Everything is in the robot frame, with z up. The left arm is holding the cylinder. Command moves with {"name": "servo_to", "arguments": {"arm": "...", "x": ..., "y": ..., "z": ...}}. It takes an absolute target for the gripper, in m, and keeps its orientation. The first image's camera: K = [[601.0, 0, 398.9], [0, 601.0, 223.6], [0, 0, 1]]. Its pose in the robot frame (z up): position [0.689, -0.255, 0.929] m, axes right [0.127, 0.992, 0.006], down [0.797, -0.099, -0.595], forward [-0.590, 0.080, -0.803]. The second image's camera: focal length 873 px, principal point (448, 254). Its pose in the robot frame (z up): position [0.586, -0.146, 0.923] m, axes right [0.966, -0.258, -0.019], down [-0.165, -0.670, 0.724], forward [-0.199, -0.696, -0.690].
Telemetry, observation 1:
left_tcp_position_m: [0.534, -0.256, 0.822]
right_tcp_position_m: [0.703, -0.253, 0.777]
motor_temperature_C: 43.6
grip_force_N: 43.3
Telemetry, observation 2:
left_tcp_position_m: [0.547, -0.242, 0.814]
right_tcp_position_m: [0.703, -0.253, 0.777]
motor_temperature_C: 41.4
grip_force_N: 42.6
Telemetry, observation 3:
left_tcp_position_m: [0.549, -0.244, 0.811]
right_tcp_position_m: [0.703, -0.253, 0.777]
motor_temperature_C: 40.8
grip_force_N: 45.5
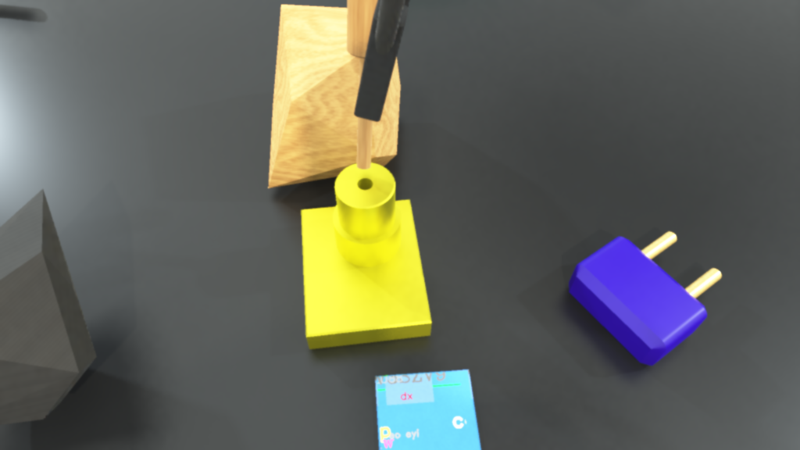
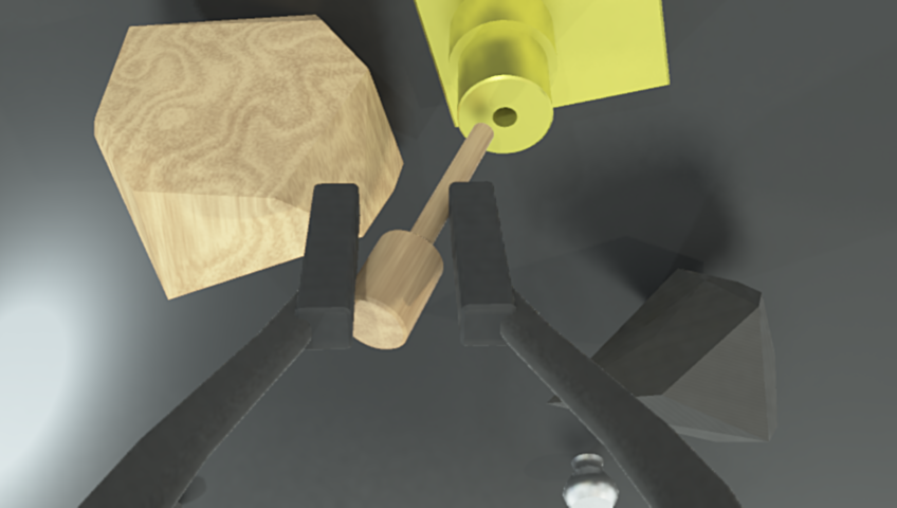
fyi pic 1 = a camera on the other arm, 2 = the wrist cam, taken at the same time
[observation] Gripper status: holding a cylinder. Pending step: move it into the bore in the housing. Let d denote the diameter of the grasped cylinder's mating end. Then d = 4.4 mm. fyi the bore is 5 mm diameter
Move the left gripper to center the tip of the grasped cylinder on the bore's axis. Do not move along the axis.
{"name": "servo_to", "arguments": {"arm": "left", "x": 0.553, "y": -0.244, "z": 0.811}}
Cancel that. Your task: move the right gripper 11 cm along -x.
{"name": "servo_to", "arguments": {"arm": "right", "x": 0.593, "y": -0.253, "z": 0.777}}
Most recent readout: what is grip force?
45.5 N
